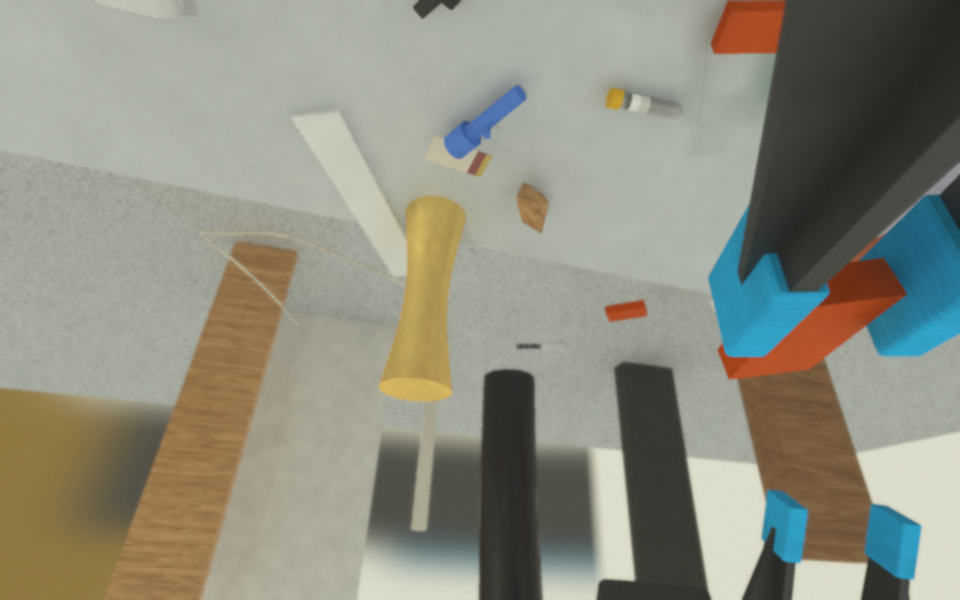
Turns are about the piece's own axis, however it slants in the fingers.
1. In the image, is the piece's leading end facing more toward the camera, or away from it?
Away

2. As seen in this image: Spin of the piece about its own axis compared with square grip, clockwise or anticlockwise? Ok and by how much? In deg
8° anticlockwise
